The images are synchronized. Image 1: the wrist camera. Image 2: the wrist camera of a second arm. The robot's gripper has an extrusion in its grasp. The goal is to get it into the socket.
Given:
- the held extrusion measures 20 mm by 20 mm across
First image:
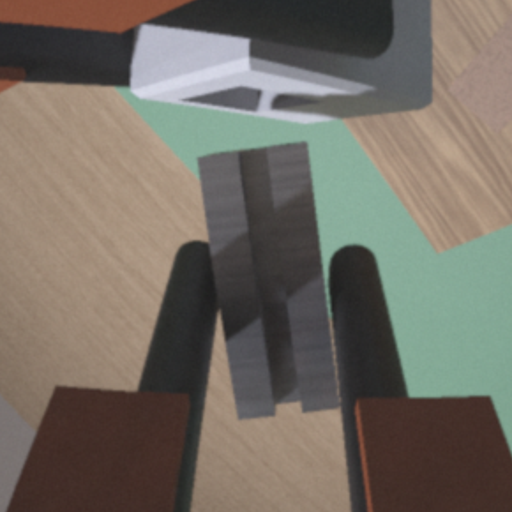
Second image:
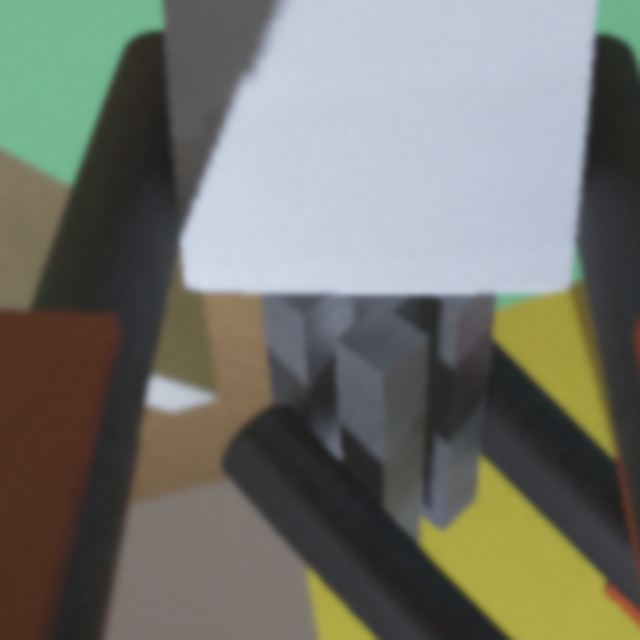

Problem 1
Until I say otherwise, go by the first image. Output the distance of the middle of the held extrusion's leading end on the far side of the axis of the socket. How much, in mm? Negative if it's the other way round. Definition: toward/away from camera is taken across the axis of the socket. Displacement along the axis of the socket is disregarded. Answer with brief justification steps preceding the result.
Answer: The first image: tip at [255, 148], socket at [249, 100]
The second image: tip at [379, 280], socket at [345, 201]
Let g be the gap along the axis, d the offset away from the first image's camera, and s the offset to the right in the first image
s ≈ 1.3 mm
In the first image it looks 9.2 mm out along the axis: 0.98 g + 0.18 d = 9.2
In the second image it looks 3.8 mm across the axis (right is positive): -0.76 d + 0.65 s = 3.8
Solving: g = 10.1 mm, d = -3.9 mm
Answer: -3.9

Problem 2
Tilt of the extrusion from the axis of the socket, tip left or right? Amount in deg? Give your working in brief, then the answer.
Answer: Tip at [255, 148]
50 mm back along its center line: [288, 389]
If it were straight, that would be at [249, 402]
The difference has a component of 39.6 px right
At about 4.92 px/mm, that's 39.6 / 4.92 = 8.0 mm
Its tail end leans asin(8.0 / 50) = 9° that way, so its tip points left
Answer: 9 degrees left

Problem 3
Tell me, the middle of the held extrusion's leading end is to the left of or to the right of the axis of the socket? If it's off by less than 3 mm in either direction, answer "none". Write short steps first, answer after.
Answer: Tip at [255, 148], socket at [249, 100]
Gap along the axis ≈ 10.1 mm
Pushed straight in, it lands at [256, 97]
Its miss has a component of 6.7 px right
Scale that way ≈ 5.04 px/mm
Offset = 6.7 / 5.04 = 1.3 mm
Answer: none

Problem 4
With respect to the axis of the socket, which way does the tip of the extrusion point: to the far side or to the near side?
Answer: Near side
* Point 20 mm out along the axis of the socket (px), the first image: [246, 199]
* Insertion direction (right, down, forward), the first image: [0.03, -1.00, 0.01]
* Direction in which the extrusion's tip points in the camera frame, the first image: [-0.13, -0.98, -0.13]
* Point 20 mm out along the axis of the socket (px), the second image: [347, 337]
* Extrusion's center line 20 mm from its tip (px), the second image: [379, 381]
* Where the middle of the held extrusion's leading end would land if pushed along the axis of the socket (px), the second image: [379, 208]
